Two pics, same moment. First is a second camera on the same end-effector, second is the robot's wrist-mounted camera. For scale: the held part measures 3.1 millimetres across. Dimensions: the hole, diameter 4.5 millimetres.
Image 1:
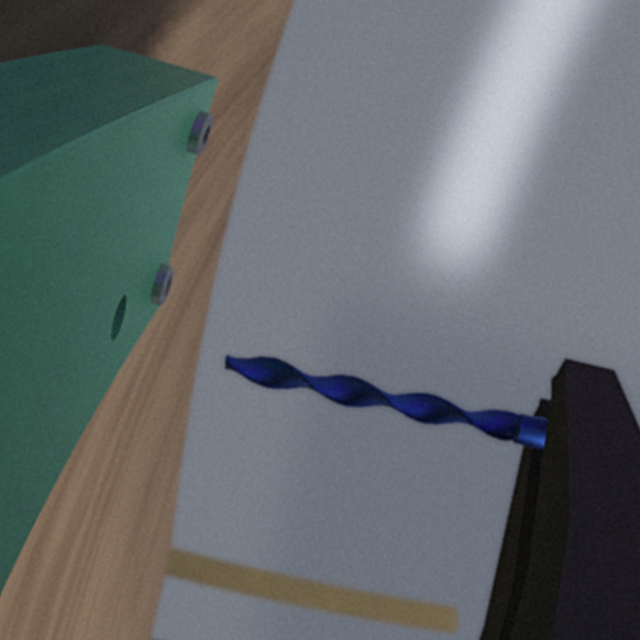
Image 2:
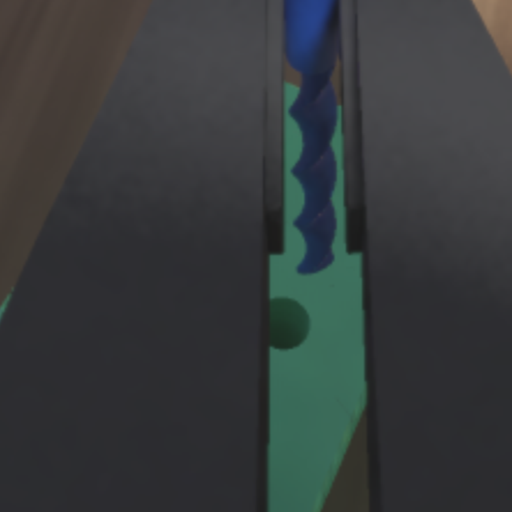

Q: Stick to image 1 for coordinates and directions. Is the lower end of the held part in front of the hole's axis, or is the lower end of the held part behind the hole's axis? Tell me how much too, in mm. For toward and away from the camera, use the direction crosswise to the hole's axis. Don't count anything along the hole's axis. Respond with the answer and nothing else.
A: 1 mm behind
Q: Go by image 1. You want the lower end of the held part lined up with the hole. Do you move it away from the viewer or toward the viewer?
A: Toward
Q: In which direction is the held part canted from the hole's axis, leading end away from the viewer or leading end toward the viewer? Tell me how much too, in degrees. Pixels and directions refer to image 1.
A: 7° away
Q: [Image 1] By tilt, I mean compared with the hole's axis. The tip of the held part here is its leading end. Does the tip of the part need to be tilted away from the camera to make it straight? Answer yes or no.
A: no
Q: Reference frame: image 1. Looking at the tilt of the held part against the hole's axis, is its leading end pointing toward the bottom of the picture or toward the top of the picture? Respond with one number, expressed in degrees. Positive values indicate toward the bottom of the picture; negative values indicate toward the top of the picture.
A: 2
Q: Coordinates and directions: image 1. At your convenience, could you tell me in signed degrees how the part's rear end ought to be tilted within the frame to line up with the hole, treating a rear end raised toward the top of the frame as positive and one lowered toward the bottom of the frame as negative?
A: -2°
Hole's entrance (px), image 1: [118, 318]
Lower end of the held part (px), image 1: [226, 362]
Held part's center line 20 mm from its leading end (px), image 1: [427, 408]
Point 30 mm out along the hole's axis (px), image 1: [414, 401]
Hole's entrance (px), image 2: [283, 323]
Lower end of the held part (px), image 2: [315, 263]
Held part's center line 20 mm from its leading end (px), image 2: [313, 129]
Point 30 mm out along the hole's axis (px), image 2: [328, 121]
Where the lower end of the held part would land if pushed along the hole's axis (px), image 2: [299, 328]
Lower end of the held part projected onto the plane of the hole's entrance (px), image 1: [117, 330]
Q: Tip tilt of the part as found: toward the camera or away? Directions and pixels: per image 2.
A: As found, the tip is tilted 4° away from the camera.
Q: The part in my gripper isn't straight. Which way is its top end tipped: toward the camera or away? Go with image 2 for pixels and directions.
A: Toward the camera.
